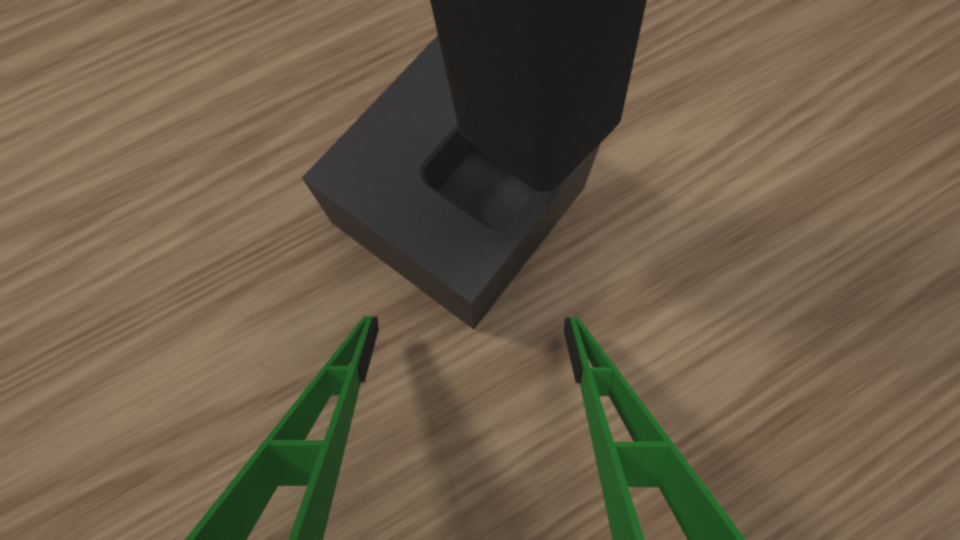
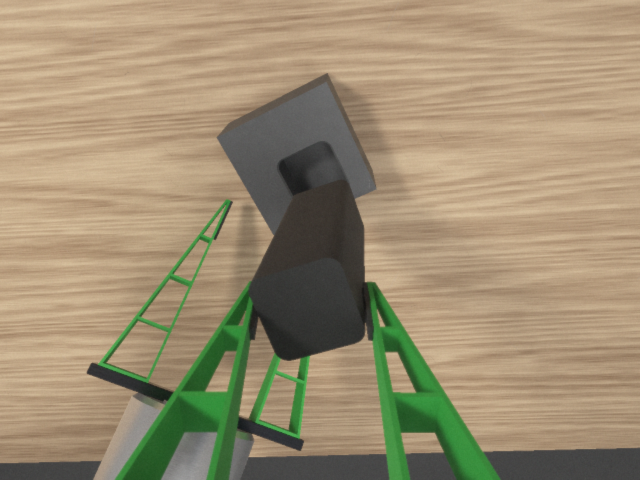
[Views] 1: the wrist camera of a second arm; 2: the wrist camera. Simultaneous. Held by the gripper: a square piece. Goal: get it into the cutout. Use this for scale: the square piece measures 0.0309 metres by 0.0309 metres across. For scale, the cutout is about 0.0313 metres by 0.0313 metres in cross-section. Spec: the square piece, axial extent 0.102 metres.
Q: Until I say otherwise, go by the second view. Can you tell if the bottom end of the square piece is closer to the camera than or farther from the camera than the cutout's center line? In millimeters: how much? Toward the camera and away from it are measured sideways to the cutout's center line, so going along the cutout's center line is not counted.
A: 9.0 mm farther
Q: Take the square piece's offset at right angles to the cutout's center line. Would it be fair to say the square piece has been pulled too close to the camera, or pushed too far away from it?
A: pushed
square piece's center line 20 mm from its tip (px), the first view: (539, 62)
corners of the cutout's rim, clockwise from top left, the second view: (275, 164), (326, 139), (351, 189), (301, 211)
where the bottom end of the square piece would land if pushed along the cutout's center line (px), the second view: (328, 193)
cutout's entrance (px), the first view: (489, 165)
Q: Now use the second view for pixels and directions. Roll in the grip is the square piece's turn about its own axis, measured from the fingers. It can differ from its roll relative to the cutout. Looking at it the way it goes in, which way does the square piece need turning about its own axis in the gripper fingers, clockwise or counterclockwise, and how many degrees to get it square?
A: 20° clockwise
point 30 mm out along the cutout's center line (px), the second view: (311, 196)
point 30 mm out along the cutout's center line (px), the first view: (490, 107)
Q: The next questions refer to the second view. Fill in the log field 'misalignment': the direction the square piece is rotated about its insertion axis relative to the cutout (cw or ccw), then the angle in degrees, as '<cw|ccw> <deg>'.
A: cw 6
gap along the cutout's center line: 31.5 mm
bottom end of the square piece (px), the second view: (327, 215)
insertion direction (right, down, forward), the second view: [0.03, -0.43, 0.90]
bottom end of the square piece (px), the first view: (539, 120)
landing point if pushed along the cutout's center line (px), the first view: (529, 180)
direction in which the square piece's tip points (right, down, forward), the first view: [0.10, 0.37, 0.92]
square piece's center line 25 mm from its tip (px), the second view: (324, 231)
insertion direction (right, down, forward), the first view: [0.01, 0.31, 0.95]
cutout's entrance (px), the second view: (313, 176)
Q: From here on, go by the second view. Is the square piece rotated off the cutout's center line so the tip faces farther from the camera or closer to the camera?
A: farther
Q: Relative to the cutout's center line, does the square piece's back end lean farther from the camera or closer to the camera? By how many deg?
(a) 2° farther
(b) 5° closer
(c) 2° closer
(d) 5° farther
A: b
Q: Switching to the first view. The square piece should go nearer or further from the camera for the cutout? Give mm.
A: Further, 3.7 mm.
